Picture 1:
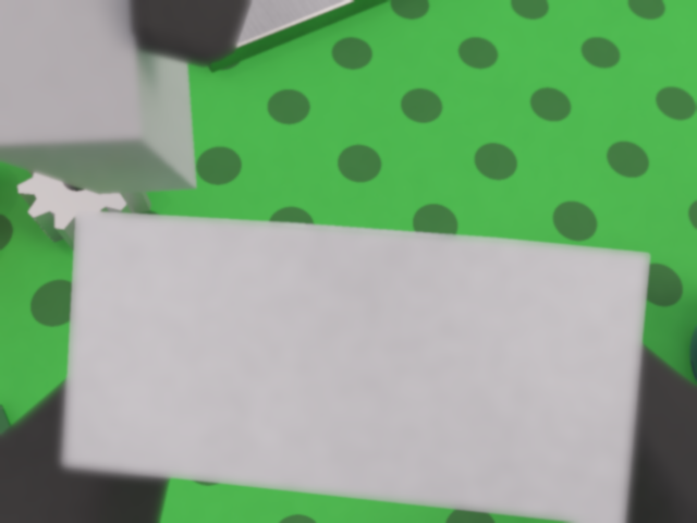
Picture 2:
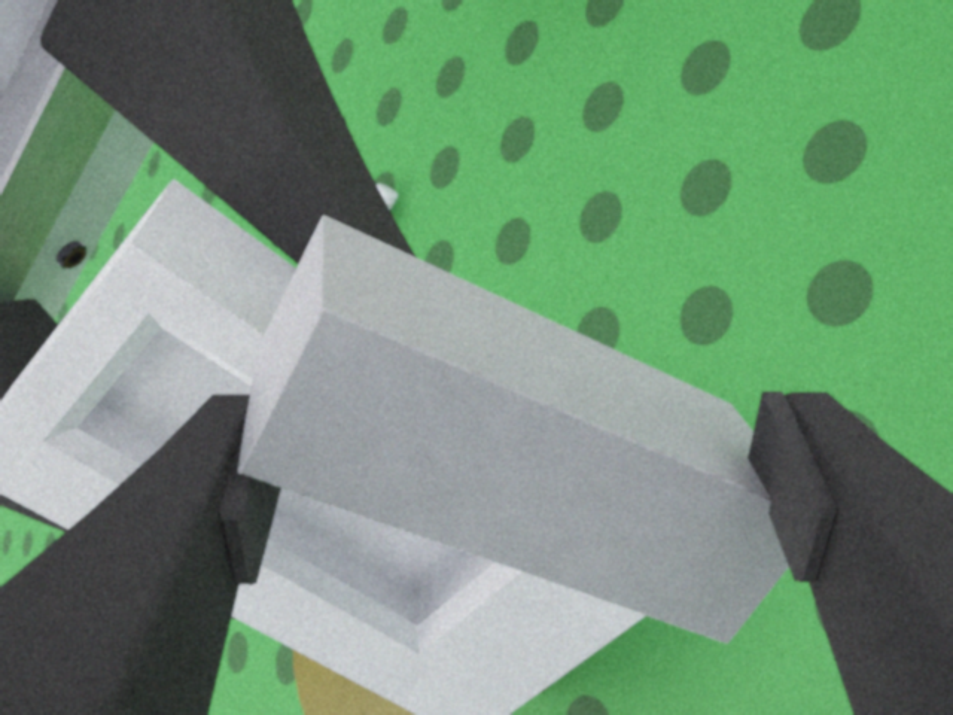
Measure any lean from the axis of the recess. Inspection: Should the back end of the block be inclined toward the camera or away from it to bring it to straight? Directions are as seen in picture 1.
The back end should be inclined 3.1° toward the camera.
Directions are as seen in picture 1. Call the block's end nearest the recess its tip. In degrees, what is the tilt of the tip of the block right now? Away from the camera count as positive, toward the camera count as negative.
-3.1°
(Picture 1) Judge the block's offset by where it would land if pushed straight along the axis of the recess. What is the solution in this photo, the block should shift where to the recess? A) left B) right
B
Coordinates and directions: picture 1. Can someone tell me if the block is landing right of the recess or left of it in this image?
It's landing left of it.
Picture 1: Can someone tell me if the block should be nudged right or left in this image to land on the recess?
It should be nudged right.
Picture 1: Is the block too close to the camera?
No.
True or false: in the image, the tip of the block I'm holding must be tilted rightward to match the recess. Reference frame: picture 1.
False
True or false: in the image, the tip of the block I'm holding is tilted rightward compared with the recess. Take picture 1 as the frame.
True
